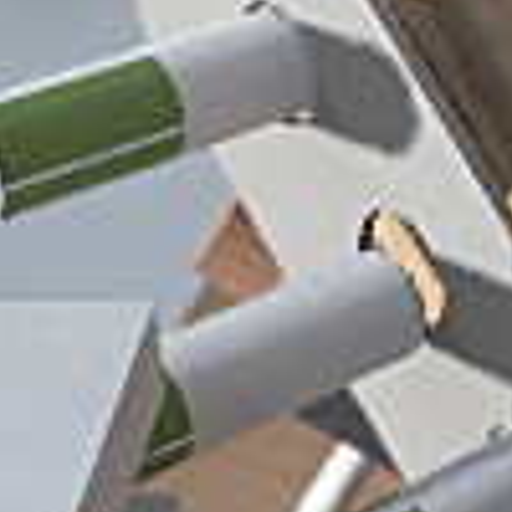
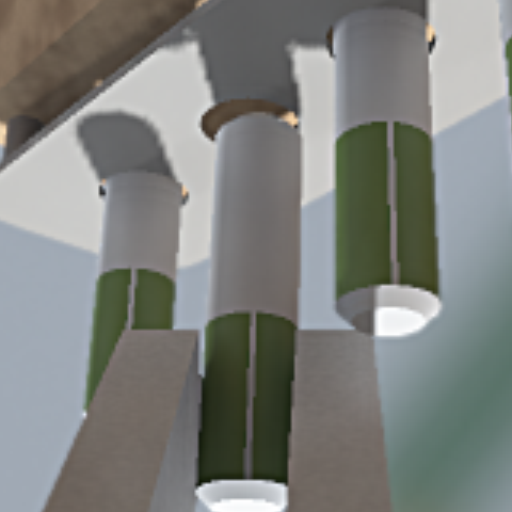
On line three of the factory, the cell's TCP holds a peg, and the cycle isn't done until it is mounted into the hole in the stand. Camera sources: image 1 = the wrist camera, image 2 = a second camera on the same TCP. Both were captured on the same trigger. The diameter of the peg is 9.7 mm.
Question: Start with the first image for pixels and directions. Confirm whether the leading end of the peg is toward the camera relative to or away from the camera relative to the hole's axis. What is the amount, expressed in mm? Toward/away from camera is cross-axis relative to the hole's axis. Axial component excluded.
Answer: toward, 0.7 mm
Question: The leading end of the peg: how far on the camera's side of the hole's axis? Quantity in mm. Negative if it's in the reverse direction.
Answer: 0.7
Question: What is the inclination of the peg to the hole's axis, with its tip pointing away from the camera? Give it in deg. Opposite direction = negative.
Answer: 1
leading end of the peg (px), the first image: (400, 298)
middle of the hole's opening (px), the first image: (399, 271)
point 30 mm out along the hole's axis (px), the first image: (100, 401)
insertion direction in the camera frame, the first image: [0.72, -0.35, 0.60]
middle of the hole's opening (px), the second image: (249, 125)
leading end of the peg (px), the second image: (260, 128)
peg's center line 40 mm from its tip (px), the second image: (246, 474)
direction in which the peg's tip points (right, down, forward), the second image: [0.01, -0.88, 0.47]
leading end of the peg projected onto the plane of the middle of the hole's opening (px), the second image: (260, 117)
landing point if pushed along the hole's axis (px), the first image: (413, 292)
